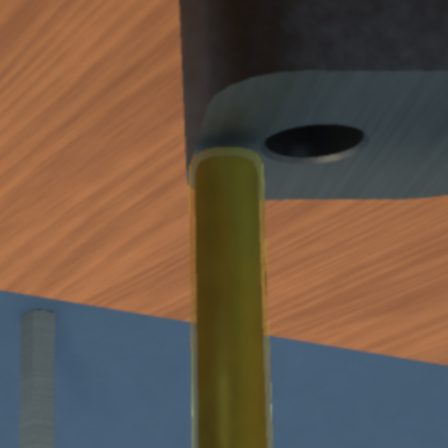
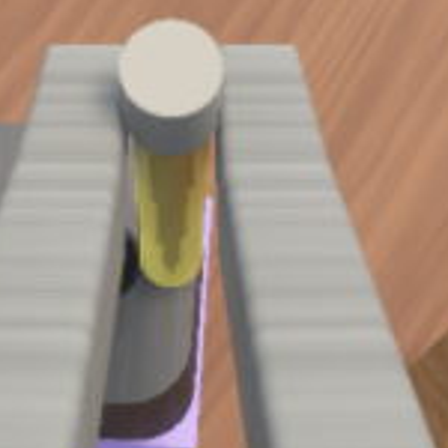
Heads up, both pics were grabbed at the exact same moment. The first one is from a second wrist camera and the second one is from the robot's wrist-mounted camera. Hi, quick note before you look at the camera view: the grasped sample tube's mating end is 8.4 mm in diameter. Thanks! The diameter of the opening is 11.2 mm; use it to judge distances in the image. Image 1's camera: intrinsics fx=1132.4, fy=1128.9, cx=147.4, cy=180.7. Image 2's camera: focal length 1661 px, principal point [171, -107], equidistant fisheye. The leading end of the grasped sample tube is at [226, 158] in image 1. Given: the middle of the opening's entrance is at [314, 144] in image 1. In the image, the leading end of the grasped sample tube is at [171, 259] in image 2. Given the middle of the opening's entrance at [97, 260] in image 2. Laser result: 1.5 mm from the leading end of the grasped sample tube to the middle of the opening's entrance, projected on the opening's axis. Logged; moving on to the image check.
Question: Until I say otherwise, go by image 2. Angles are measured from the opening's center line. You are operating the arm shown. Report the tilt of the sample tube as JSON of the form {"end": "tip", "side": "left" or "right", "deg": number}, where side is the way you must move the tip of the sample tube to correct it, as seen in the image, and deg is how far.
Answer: {"end": "tip", "side": "right", "deg": 2}
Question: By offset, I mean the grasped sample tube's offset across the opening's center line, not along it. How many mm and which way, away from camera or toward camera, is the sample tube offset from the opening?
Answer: 2 mm toward the camera.
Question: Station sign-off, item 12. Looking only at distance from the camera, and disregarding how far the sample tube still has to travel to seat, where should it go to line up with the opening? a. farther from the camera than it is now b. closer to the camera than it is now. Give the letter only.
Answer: a
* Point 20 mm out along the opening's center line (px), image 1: [328, 316]
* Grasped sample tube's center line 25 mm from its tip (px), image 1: [230, 378]
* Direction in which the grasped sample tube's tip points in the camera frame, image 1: [0.00, -0.94, 0.34]
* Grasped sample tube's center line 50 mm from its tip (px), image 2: [171, 140]
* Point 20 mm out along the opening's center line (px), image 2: [85, 219]
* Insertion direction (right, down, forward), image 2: [0.03, 0.46, 0.89]
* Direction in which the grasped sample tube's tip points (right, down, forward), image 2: [0.00, 0.46, 0.89]
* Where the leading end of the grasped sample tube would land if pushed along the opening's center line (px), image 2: [171, 262]
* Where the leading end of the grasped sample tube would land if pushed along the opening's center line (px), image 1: [225, 146]
